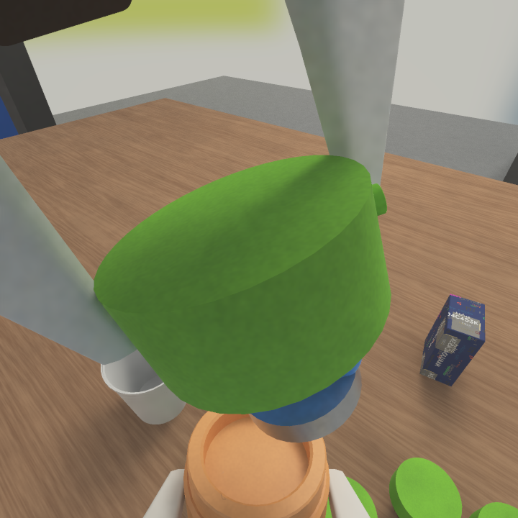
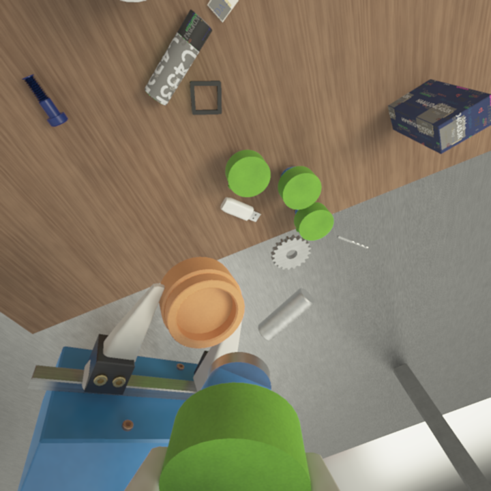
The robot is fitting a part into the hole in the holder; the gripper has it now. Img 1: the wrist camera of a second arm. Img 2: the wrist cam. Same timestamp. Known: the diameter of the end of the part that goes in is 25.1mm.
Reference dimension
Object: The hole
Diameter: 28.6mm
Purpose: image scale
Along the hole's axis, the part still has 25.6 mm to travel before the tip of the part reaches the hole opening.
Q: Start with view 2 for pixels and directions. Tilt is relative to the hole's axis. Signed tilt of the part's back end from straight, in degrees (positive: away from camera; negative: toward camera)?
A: -9°

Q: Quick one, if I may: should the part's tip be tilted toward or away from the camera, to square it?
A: Toward

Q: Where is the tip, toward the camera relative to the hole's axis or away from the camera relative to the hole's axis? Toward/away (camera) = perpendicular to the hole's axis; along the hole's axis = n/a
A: Away

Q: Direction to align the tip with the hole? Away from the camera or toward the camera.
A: Toward

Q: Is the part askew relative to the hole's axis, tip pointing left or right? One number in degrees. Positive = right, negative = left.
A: 20

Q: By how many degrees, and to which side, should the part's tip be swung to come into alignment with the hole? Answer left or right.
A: 20 degrees, left

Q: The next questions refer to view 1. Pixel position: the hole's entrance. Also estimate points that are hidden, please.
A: (256, 444)

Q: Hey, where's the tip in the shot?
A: (305, 392)

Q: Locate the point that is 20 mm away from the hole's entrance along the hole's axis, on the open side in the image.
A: (256, 387)

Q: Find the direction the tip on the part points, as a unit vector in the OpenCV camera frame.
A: [0.34, 0.80, 0.49]

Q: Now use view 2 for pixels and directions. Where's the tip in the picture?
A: (239, 370)

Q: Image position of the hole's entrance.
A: (207, 316)

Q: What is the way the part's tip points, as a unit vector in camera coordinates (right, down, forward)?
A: [0.02, -0.35, 0.94]

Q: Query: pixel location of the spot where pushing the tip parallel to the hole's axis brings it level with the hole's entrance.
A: (221, 332)

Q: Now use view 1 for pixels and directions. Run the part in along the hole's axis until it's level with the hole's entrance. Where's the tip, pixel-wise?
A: (299, 469)
